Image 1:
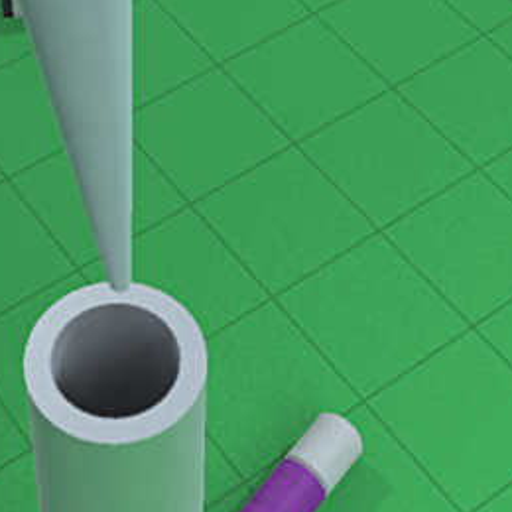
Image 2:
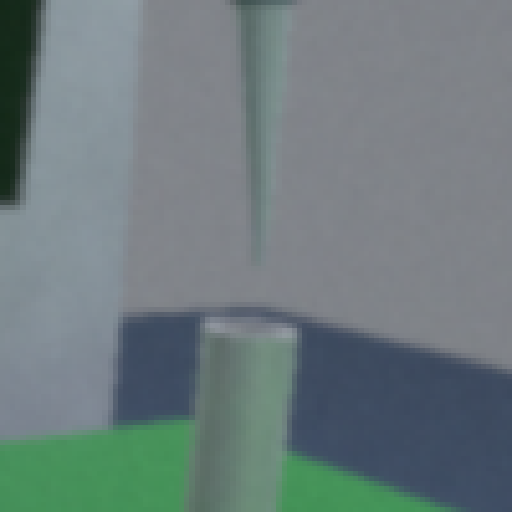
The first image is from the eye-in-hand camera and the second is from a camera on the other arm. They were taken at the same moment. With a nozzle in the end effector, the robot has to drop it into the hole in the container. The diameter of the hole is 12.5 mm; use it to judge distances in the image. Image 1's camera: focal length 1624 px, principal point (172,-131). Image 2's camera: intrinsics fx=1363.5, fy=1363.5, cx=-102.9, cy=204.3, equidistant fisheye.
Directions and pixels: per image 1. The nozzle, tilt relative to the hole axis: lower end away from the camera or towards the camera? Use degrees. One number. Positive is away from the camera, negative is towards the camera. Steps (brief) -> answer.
Lower end at (120,283)
30 mm back along its center line: (86,68)
If it were straight, that would be at (112,60)
The difference has a component of 6.4 px towards the camera
At about 9.5 px/mm, that's 6.4 / 9.5 = 0.7 mm
Its tail end leans asin(0.7 / 30) = 1° that way, so its lower end points away from the camera
Answer: 1
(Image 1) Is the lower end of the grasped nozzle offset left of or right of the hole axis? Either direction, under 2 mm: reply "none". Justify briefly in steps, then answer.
Lower end at (120,283), hole at (115,359)
Gap along the axis ≈ 11.5 mm
Pushed straight in, it lands at (122,353)
Its miss has a component of 7.5 px right
Scale that way ≈ 10.47 px/mm
Offset = 7.5 / 10.47 = 0.7 mm
Answer: none
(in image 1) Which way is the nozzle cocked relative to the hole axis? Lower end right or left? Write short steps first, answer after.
Lower end at (120,283)
30 mm back along its center line: (86,68)
If it were straight, that would be at (112,60)
The difference has a component of 25.4 px left
At about 12.72 px/mm, that's 25.4 / 12.72 = 2.0 mm
Its tail end leans asin(2.0 / 30) = 4° that way, so its lower end points right
Answer: Right
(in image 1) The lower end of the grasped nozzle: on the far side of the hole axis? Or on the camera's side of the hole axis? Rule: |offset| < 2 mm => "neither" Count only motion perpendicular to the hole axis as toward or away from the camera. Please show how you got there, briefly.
Image 1: lower end at (120,283), hole at (115,359)
Image 2: lower end at (259,265), hole at (250,327)
Let g be the gap along the axis, d the offset away from image 1's camera, and s the offset to the right in image 1
s ≈ 0.7 mm
In image 1 it looks 6.6 mm out along the axis: 0.53 g + 0.85 d = 6.6
In image 2 it looks 11.5 mm out along the axis: 0.98 g + 0.17 d + 0.04 s = 11.5
Solving: g = 11.6 mm, d = 0.5 mm
Answer: neither
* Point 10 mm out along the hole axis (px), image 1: (112,298)
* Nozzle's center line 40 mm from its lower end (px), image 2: (262,44)
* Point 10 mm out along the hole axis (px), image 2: (255,273)
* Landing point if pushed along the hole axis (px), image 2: (253,327)
